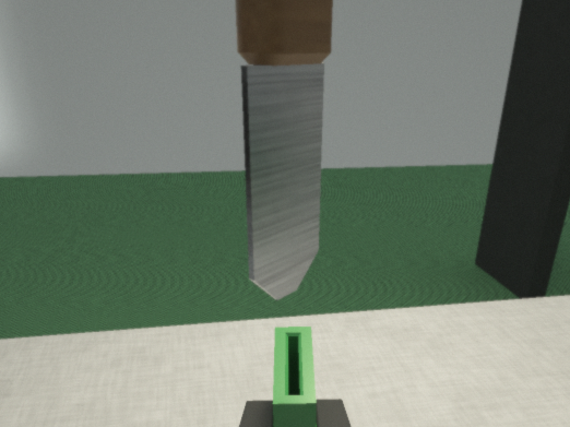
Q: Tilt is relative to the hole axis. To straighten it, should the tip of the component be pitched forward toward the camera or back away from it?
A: The tip should be pitched back away from the camera.

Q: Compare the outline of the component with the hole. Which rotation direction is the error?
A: Clockwise

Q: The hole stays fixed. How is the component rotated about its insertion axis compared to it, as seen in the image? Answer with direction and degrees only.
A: clockwise 37 degrees

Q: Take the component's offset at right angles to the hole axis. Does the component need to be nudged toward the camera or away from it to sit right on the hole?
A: Away from it

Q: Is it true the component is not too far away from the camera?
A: Yes

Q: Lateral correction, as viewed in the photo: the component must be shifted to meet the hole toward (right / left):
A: Right

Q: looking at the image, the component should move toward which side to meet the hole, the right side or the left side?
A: the right side

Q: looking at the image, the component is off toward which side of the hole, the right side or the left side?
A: the left side
